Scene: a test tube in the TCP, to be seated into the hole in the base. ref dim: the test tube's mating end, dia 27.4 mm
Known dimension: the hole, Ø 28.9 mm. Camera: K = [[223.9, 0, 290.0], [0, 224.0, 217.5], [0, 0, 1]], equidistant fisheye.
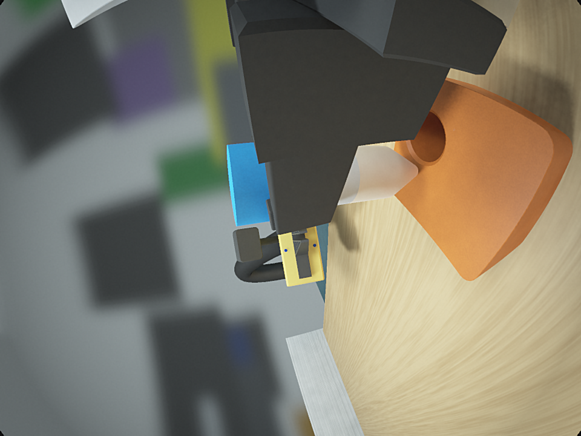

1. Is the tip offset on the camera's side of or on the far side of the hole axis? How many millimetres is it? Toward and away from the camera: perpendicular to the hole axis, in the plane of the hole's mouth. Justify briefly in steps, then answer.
Tip at (413, 170), hole at (423, 136)
Gap along the axis ≈ 1.6 mm
Pushed straight in, it lands at (415, 170)
Its miss has a component of 12.9 px away from the camera
Scale that way ≈ 1.16 px/mm
Offset = 12.9 / 1.16 = 11.1 mm
Answer: far side, 11.1 mm

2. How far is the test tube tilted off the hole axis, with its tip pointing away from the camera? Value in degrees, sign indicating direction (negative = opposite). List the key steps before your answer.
Tip at (413, 170)
50 mm back along its center line: (343, 174)
If it were straight, that would be at (338, 183)
The difference has a component of 4.8 px towards the camera
At about 0.82 px/mm, that's 4.8 / 0.82 = 5.9 mm
Its back end leans asin(5.9 / 50) = 7° that way, so its tip points away from the camera
Answer: +7

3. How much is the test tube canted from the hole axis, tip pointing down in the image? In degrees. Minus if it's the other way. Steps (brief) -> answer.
Tip at (413, 170)
50 mm back along its center line: (343, 174)
If it were straight, that would be at (338, 183)
The difference has a component of 9.0 px up in the image
At about 2.08 px/mm, that's 9.0 / 2.08 = 4.3 mm
Its back end leans asin(4.3 / 50) = 5° that way, so its tip points down in the image
Answer: +5

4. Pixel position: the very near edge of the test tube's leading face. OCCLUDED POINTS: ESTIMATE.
(418, 170)

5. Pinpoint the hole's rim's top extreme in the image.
(418, 111)

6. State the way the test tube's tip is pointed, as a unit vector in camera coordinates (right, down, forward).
[0.95, -0.14, 0.28]

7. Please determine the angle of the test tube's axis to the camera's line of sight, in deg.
41 degrees

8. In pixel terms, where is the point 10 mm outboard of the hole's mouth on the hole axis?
(411, 137)
